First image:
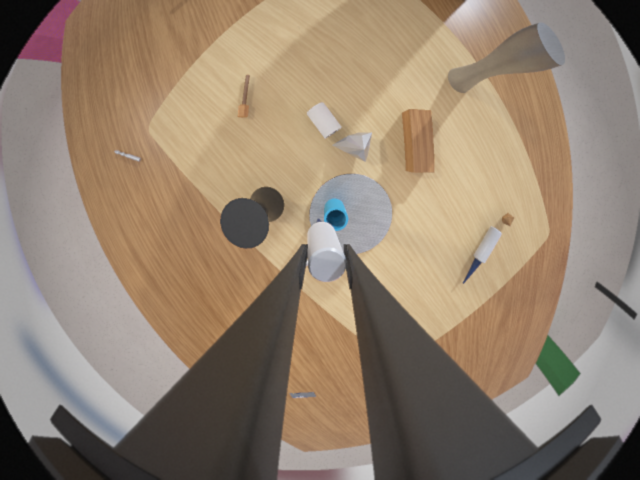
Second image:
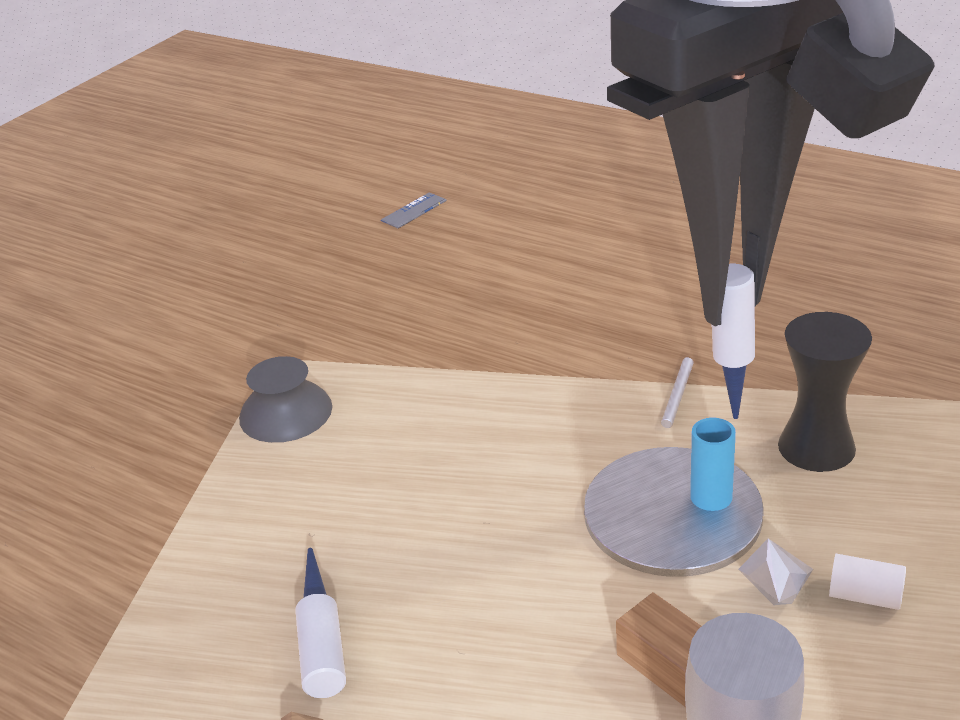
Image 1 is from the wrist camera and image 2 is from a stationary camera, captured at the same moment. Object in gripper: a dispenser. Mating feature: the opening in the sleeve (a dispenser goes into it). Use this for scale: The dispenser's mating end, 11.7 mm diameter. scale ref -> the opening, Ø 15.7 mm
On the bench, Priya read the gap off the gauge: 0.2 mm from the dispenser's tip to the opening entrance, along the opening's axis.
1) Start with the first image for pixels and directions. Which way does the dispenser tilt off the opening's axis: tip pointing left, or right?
left
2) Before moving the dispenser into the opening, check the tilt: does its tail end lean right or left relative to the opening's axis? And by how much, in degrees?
right, 4.8 degrees
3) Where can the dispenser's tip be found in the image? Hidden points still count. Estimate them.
[318, 219]
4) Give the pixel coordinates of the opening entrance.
[336, 219]
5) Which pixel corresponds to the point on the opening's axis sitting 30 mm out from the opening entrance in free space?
[338, 231]
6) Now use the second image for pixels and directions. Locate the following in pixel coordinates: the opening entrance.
[713, 431]
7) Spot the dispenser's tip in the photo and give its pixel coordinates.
[735, 417]
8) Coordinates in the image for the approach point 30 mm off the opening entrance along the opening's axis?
[715, 377]
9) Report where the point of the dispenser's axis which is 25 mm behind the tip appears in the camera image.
[734, 374]
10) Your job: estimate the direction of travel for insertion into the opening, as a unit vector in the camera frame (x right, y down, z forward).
[0.08, 0.80, 0.59]
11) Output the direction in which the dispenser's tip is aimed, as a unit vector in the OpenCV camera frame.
[0.15, 0.76, 0.63]
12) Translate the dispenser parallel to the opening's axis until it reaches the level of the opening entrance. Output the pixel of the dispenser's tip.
[735, 417]
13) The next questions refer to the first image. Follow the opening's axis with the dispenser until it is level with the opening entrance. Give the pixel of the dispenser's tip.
[318, 219]
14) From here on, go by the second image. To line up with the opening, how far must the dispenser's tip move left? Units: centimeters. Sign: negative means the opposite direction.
0.94
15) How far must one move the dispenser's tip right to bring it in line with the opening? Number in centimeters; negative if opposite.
-0.94
